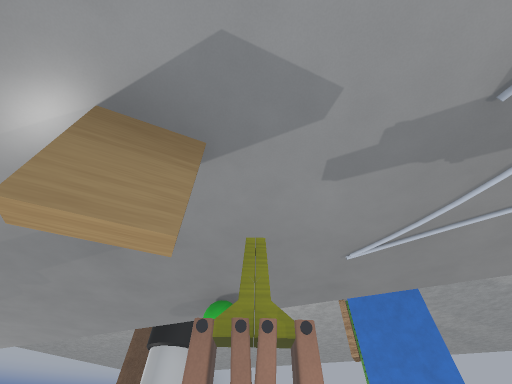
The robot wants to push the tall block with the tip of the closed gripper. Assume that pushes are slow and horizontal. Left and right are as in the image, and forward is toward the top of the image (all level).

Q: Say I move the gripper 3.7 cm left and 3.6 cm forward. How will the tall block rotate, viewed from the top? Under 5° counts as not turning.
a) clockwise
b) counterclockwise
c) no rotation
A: b

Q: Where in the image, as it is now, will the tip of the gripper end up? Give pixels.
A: (172, 199)

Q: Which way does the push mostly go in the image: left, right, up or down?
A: left

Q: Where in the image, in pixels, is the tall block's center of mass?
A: (129, 173)

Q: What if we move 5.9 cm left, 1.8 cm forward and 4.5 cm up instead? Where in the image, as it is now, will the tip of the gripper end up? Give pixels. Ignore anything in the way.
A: (89, 323)

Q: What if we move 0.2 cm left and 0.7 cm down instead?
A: (251, 235)
